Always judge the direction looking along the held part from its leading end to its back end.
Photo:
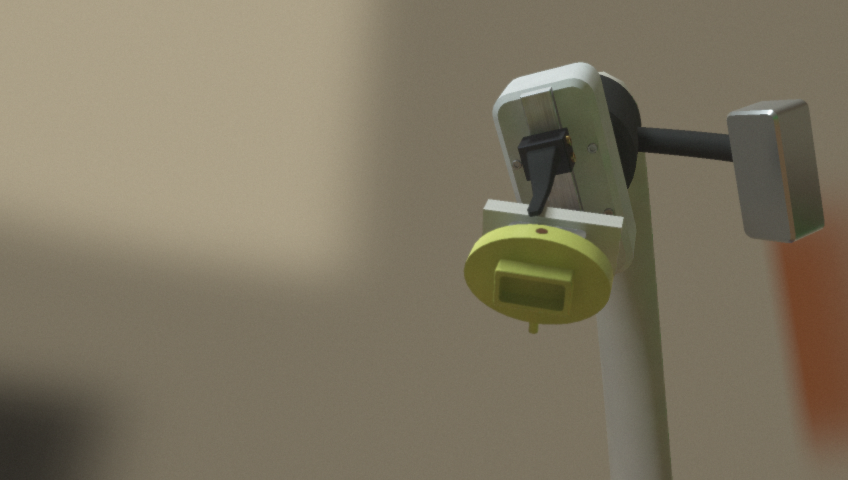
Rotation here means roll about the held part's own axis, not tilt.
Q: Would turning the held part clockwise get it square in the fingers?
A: no
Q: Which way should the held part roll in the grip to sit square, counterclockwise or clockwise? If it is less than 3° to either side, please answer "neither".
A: counterclockwise
